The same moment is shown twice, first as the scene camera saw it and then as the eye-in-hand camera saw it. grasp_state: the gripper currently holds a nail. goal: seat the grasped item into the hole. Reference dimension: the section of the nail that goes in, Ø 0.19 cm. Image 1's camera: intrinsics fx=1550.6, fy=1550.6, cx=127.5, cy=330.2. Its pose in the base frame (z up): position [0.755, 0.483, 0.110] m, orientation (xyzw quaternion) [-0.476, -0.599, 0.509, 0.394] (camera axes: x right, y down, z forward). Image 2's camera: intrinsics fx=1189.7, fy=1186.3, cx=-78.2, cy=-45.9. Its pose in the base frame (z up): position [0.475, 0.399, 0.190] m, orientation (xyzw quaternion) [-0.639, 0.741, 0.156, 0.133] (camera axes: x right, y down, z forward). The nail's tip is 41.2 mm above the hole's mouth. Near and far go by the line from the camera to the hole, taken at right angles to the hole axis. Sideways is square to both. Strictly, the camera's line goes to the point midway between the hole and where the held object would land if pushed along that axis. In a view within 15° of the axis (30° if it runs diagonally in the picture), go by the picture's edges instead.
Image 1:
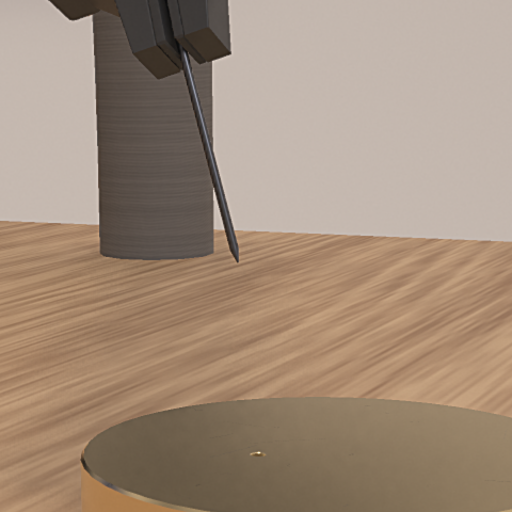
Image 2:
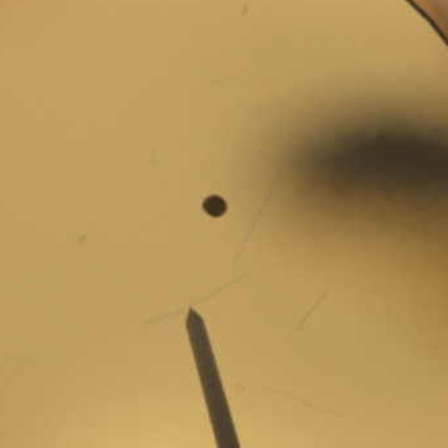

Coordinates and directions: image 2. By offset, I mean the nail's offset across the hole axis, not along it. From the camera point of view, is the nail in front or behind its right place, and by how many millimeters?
In front, 2.5 mm
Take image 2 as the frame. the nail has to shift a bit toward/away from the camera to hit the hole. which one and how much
away, 2.5 mm
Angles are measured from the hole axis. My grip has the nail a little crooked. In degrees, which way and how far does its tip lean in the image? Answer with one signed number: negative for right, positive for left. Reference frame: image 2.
21°
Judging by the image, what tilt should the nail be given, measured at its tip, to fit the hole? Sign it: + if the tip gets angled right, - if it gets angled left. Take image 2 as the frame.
21°
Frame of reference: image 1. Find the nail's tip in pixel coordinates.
[237, 262]
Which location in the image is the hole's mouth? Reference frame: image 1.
[258, 454]
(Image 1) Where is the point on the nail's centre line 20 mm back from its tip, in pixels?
[214, 172]
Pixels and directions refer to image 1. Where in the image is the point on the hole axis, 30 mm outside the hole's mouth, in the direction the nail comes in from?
[258, 316]
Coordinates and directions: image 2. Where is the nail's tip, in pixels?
[190, 308]
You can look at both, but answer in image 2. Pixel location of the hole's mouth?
[214, 206]
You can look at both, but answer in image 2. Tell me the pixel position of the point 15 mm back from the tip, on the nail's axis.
[213, 391]
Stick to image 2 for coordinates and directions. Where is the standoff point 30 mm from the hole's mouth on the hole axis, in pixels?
[170, 273]
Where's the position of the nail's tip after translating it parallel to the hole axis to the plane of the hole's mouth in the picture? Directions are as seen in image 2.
[248, 207]
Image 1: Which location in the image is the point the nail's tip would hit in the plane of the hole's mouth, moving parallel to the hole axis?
[238, 453]
